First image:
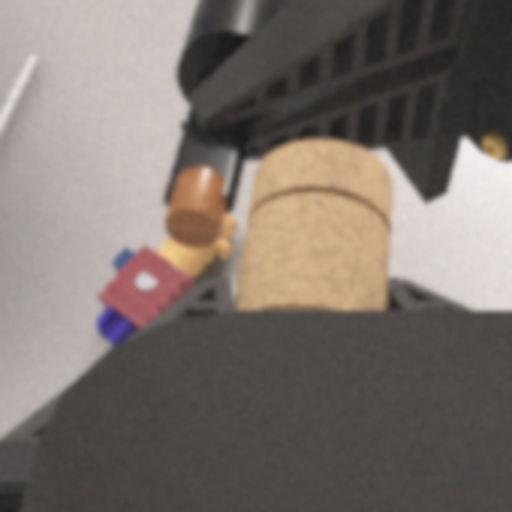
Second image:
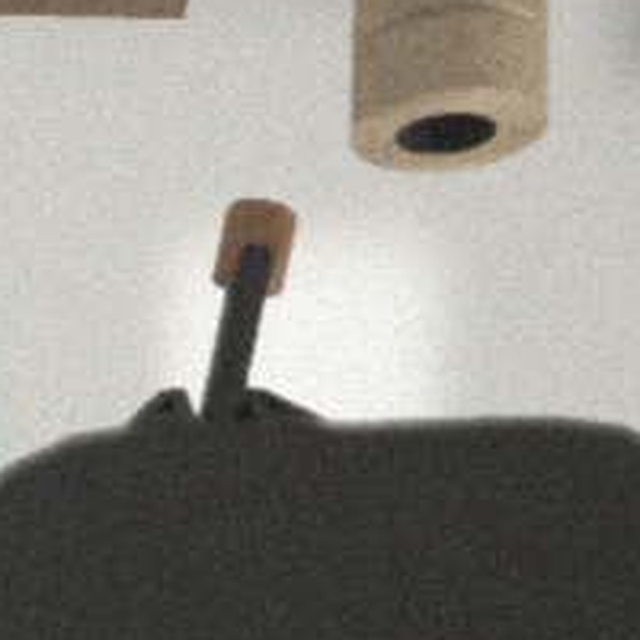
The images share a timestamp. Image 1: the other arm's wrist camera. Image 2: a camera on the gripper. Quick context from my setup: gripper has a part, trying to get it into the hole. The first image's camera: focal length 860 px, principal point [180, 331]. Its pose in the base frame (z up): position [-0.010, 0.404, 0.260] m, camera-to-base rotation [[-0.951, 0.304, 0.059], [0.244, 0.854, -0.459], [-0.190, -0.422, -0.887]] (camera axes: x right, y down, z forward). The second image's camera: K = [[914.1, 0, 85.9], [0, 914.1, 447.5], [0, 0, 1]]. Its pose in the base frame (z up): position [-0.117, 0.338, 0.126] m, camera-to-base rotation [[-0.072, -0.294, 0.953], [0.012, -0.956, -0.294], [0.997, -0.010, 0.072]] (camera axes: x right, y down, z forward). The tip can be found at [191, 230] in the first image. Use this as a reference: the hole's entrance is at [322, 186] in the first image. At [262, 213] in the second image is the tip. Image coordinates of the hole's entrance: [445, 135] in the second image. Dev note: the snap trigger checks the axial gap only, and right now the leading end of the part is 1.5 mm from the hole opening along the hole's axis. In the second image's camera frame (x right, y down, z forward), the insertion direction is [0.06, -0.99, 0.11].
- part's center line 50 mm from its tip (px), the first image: [241, 36]
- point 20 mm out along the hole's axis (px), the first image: [335, 72]
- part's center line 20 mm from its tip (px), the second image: [226, 377]
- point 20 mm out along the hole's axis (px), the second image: [442, 338]
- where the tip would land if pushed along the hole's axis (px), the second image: [263, 200]
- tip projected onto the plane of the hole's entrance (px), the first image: [190, 238]
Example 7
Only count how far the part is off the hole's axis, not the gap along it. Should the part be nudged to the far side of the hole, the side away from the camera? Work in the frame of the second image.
No
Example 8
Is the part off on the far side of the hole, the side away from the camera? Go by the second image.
Yes
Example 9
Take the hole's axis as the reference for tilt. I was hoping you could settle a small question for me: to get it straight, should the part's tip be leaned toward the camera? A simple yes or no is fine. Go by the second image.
Yes
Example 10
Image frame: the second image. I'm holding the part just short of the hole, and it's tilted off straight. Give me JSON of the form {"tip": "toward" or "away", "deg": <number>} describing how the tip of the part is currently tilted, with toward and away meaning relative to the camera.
{"tip": "away", "deg": 3}
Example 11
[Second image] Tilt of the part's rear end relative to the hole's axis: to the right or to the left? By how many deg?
left, 9°
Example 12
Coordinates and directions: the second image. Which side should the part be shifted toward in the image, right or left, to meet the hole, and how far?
Right, 18 mm
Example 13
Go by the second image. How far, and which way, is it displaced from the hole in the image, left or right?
18 mm left
